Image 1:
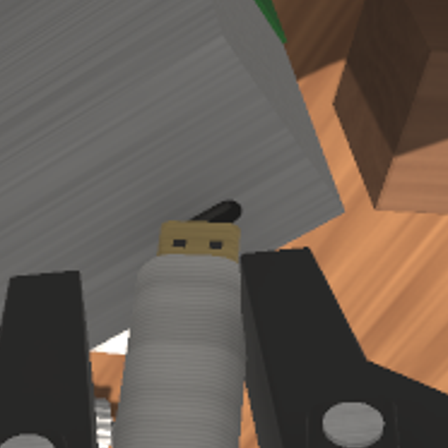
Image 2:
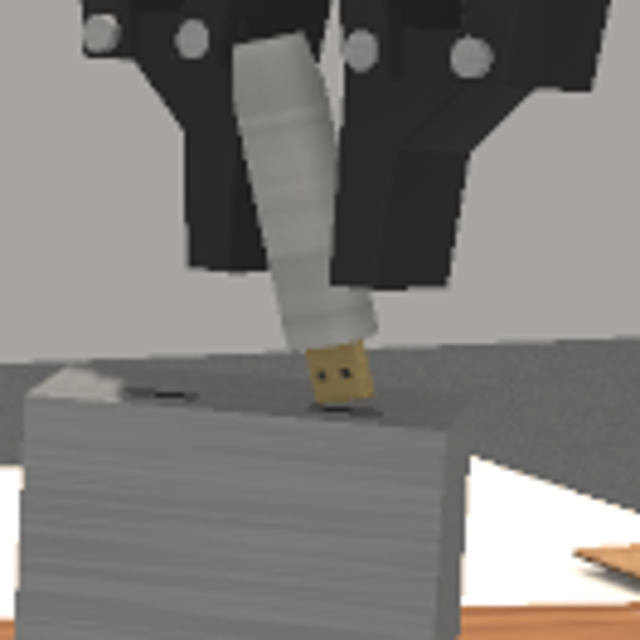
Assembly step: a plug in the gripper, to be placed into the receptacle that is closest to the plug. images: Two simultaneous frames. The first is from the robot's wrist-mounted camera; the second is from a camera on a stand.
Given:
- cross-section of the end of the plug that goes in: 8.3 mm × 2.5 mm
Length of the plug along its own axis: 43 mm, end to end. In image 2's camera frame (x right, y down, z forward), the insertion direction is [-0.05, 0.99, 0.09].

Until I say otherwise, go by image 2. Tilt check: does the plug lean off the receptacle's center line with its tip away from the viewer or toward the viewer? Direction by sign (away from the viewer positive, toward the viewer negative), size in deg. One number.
-2.5
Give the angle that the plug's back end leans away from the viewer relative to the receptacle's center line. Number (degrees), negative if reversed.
2.5
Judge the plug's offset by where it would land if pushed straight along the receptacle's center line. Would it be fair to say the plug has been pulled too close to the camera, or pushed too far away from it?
pushed
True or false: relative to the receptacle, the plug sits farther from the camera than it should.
True
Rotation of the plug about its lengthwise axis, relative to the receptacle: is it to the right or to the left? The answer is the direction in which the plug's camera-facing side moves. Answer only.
left
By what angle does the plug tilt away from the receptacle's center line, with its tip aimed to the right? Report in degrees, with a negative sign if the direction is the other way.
15.4
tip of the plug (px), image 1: [200, 228]
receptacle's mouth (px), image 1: [202, 225]
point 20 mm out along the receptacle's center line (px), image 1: [235, 359]
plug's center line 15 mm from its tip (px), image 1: [187, 342]
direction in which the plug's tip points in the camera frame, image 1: [0.12, -0.78, 0.61]
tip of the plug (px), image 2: [345, 400]
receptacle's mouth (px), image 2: [344, 410]
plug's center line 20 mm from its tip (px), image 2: [309, 233]
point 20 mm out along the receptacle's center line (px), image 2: [354, 241]
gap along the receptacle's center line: 1.1 mm
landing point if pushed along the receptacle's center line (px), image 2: [345, 409]
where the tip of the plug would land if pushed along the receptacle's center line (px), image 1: [199, 221]
